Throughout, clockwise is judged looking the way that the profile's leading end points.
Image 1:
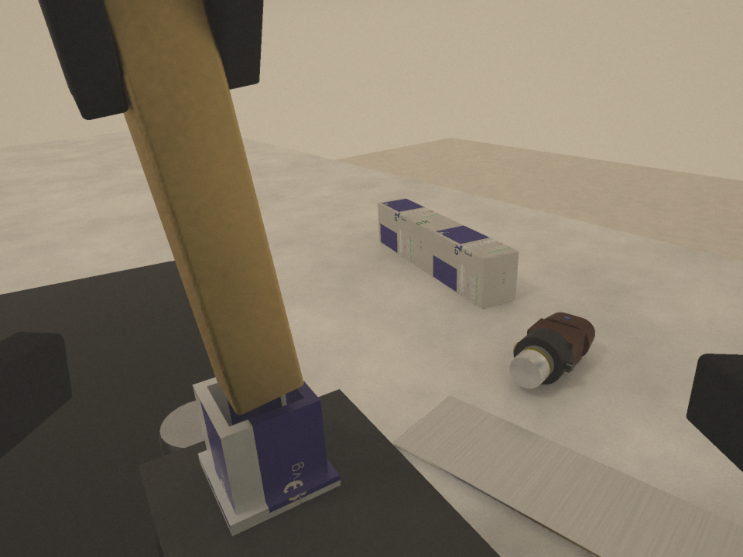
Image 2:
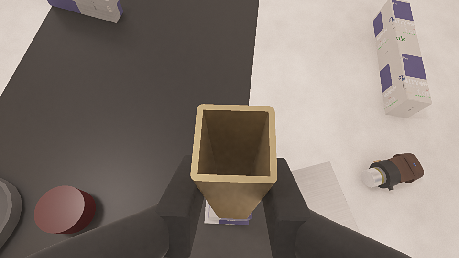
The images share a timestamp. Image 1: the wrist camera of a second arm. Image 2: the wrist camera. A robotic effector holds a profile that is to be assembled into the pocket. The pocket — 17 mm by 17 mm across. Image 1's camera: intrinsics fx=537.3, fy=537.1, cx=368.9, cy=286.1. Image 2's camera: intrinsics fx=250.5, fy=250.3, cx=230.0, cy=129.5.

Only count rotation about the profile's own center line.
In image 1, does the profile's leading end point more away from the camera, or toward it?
away
